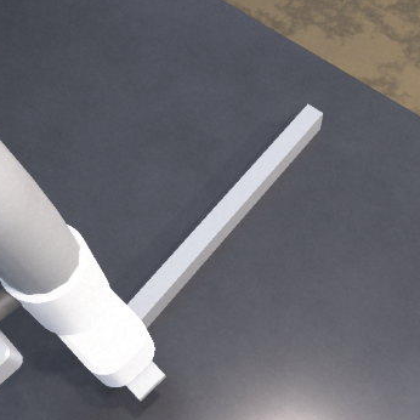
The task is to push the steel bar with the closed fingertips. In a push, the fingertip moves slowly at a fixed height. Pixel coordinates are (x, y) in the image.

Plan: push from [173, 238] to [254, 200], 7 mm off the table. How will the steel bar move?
It slides along with almost no turn.
